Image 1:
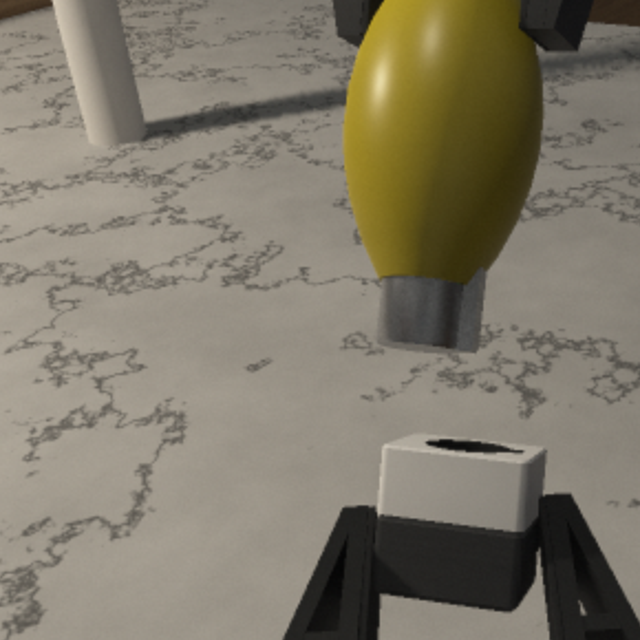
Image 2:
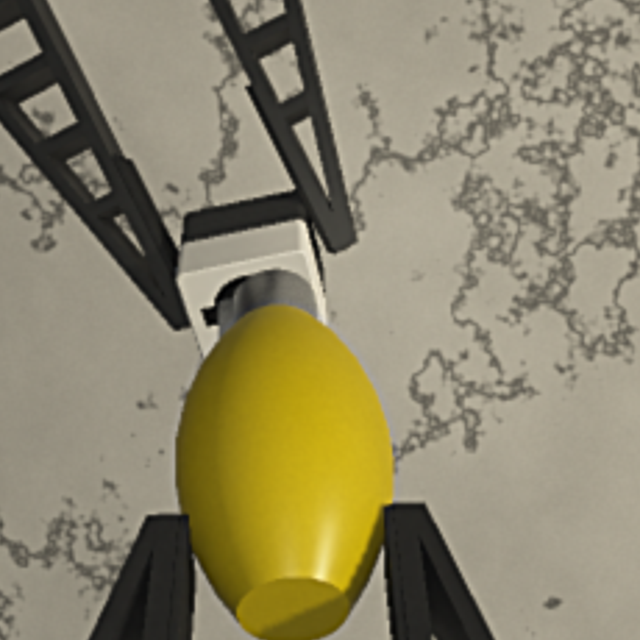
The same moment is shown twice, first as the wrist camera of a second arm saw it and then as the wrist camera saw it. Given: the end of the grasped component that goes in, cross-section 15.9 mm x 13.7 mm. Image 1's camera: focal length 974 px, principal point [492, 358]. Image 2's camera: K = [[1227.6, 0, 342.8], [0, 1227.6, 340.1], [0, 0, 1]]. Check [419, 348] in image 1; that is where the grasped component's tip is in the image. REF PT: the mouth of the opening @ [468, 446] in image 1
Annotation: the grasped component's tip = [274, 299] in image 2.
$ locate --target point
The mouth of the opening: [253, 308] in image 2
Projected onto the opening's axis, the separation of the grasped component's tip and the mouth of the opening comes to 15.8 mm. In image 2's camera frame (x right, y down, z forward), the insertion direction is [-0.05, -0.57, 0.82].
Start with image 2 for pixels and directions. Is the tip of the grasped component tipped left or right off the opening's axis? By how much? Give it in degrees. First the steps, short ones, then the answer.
Tip at [274, 299]
50 mm back along its center line: [289, 538]
If it were straight, that would be at [274, 506]
The difference has a component of 15.5 px right
At about 7.47 px/mm, that's 15.5 / 7.47 = 2.1 mm
Its tail end leans asin(2.1 / 50) = 2° that way, so its tip points left
Answer: left, 2°
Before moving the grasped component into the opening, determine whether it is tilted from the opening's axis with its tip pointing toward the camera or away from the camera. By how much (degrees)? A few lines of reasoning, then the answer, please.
Tip at [274, 299]
50 mm back along its center line: [289, 538]
If it were straight, that would be at [274, 506]
The difference has a component of 34.8 px away from the camera
At about 5.48 px/mm, that's 34.8 / 5.48 = 6.4 mm
Its tail end leans asin(6.4 / 50) = 7° that way, so its tip points toward the camera
Answer: toward, 7°
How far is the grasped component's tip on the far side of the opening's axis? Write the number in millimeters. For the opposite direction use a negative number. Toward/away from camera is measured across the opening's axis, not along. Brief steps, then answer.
Image 2: tip at [274, 299], opening at [253, 308]
Image 1: tip at [419, 348], opening at [468, 446]
Let g be the gap along the axis, d the offset away from image 2's camera, and s the offset to the right in image 2
s ≈ 3.7 mm
In image 2 it looks -1.5 mm out along the axis: 0.55 g + 0.83 d - 0.01 s = -1.5
In image 1 it looks 14.5 mm out along the axis: 0.99 g + 0.12 d + 0.06 s = 14.5
Solving: g = 15.9 mm, d = -12.3 mm
Answer: -12.3
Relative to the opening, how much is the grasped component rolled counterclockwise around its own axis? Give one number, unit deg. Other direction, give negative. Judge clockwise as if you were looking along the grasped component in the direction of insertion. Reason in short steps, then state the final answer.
Across its tip, its midline runs from [229, 306] to [319, 292]
Matched to the opening, that would run from [230, 308] to [319, 290]
So it's rolled about 3° clockwise
Answer: -3
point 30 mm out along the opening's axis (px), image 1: [483, 265]
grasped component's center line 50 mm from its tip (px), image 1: [453, 39]
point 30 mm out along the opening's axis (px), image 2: [250, 410]
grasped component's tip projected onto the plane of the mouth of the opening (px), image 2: [274, 250]
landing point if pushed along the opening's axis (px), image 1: [410, 449]
